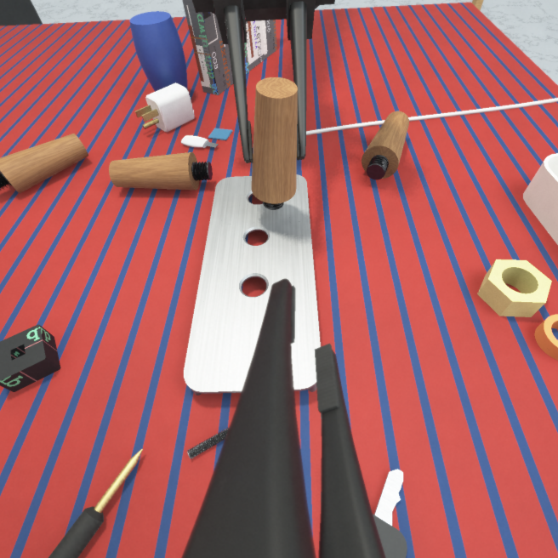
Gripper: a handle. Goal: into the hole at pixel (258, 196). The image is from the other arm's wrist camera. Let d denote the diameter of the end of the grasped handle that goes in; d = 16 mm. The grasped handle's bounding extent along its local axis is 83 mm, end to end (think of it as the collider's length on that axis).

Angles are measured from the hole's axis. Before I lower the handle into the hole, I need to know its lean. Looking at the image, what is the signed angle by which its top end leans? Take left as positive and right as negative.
-5°
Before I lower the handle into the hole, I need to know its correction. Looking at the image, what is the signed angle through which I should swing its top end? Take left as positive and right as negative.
5°
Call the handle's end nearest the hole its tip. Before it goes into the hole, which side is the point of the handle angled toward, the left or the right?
It's angled toward the left.
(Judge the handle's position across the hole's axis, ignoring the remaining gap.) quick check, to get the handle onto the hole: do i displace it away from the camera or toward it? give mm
away from the camera, 23 mm
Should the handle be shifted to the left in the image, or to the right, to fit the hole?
It should be shifted to the left.
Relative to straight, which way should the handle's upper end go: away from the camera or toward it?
Its upper end should go away from the camera.
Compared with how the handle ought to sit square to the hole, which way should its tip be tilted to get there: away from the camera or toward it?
Toward it
